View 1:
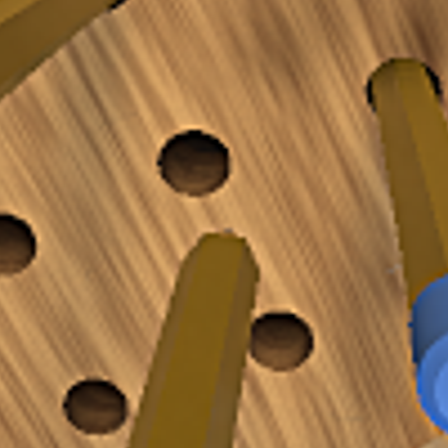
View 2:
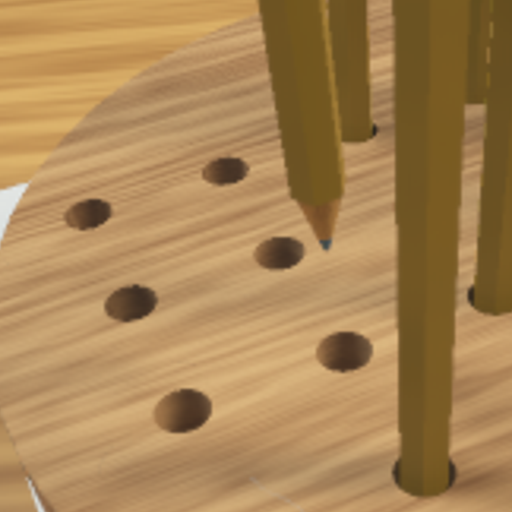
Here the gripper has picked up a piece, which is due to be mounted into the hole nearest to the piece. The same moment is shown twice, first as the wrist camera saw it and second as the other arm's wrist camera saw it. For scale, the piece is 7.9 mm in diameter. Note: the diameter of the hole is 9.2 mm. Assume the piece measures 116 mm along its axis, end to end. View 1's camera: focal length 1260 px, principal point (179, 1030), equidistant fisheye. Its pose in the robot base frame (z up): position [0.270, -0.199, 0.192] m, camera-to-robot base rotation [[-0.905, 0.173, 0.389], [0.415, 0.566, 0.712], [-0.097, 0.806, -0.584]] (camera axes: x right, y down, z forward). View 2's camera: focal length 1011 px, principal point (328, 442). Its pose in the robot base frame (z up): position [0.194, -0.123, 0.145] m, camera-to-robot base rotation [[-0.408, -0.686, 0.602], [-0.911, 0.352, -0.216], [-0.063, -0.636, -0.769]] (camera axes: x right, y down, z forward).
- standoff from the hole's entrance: 2.57 cm
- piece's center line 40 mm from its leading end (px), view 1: (191, 395)
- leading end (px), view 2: (326, 249)
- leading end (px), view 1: (228, 231)
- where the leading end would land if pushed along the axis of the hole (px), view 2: (337, 378)
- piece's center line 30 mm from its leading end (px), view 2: (298, 42)
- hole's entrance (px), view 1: (194, 163)
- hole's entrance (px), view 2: (344, 351)
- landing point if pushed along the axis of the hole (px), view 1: (242, 173)
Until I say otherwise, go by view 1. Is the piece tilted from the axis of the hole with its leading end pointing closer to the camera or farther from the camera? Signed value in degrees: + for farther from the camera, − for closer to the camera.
-2.6
